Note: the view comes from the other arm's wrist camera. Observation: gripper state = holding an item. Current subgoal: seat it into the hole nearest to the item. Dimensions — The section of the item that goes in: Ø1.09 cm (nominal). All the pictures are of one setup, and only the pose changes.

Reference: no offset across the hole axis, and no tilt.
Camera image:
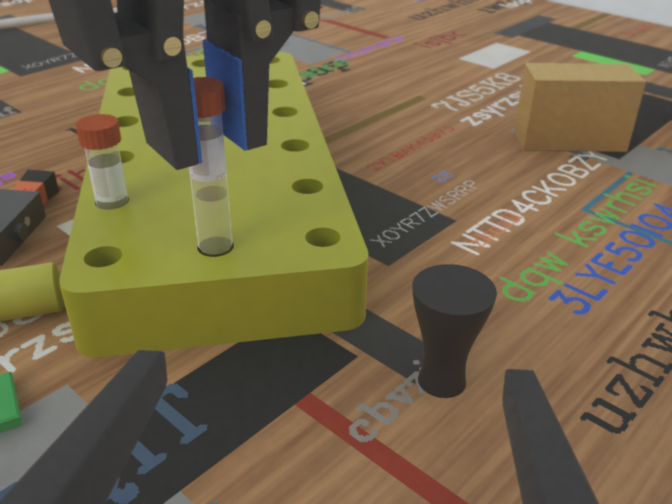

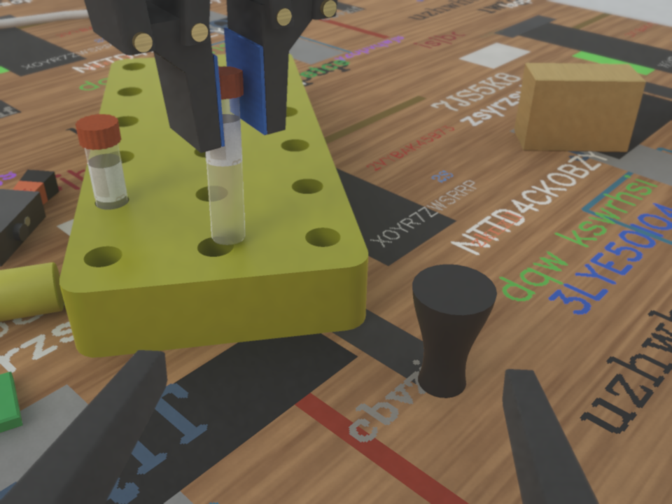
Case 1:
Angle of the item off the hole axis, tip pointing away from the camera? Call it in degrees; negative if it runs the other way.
-8

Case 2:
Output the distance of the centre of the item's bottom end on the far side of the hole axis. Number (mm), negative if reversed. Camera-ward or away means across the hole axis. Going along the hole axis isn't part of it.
2.7

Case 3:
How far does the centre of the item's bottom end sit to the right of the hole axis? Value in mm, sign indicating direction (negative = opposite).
4.4

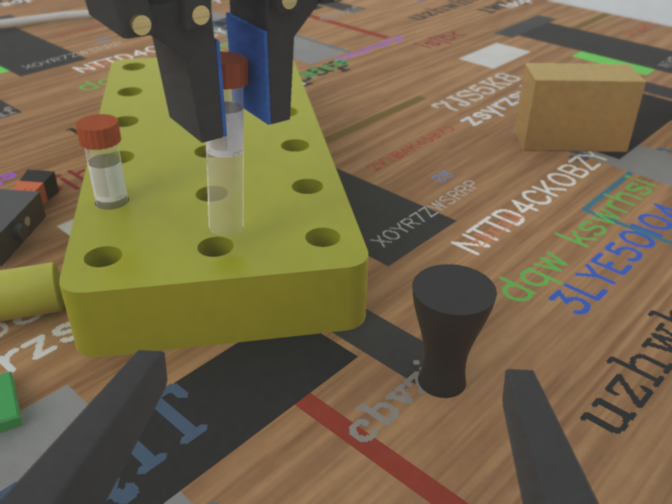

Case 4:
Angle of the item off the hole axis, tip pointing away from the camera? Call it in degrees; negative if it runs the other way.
-4

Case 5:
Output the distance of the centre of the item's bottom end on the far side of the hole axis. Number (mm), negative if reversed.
-0.8

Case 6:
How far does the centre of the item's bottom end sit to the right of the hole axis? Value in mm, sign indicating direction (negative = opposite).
3.9

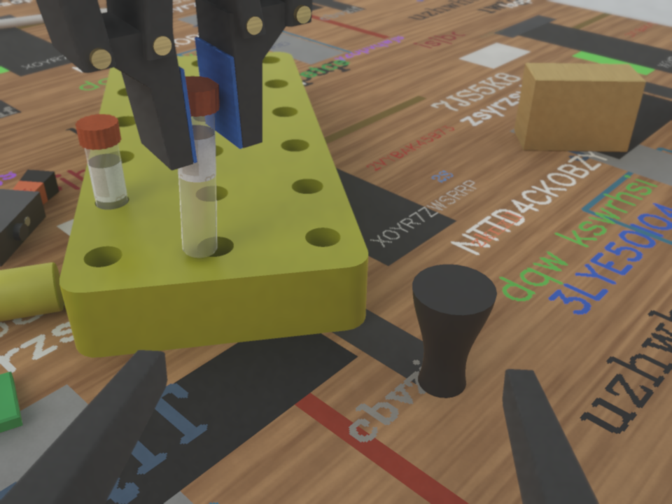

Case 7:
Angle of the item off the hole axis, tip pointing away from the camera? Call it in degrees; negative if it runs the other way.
-1

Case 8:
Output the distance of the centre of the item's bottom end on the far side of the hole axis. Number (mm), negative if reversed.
-2.8

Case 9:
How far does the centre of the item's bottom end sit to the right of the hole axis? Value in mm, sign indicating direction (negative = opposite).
-5.0

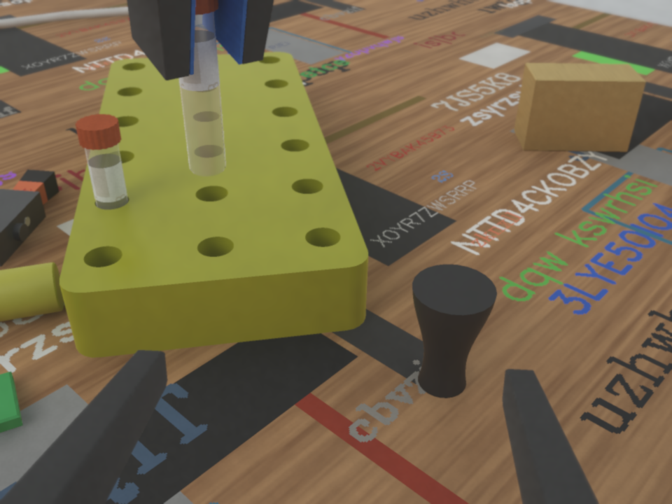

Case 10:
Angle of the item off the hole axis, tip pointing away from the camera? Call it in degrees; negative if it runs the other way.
0

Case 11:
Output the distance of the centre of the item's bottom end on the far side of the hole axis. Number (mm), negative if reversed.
-0.2

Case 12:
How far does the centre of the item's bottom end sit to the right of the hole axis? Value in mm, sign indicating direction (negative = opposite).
0.1

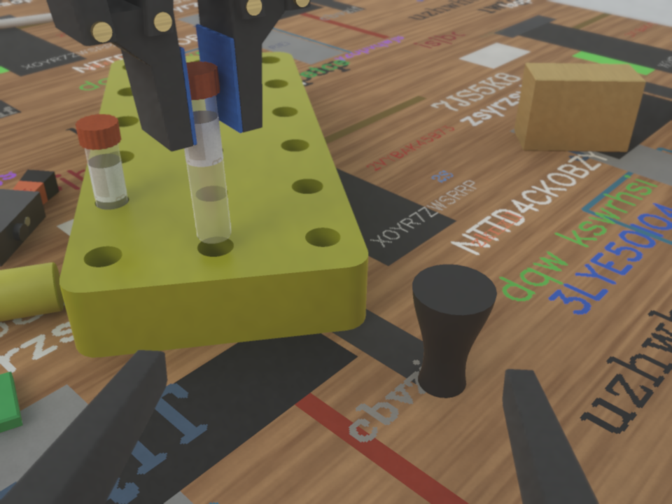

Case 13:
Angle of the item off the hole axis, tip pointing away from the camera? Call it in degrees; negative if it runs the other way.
-3

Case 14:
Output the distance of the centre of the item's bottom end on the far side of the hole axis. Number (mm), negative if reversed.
0.0

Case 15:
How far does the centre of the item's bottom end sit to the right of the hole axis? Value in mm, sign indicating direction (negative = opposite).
0.0

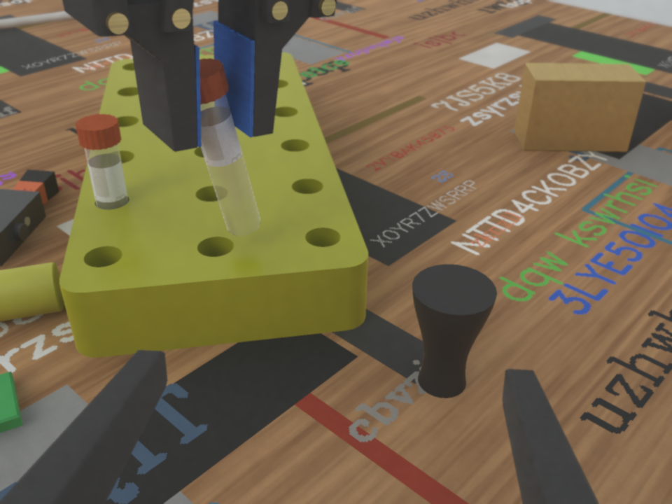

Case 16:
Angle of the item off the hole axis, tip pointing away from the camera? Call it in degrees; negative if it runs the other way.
4

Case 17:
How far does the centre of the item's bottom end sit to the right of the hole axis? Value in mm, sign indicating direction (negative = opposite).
9.7

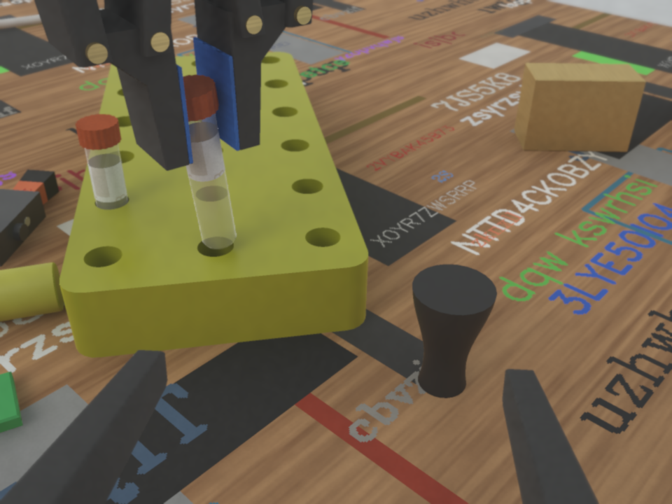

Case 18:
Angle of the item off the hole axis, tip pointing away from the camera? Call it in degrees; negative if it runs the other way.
6

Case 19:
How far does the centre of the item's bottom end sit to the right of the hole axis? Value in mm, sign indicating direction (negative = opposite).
1.5
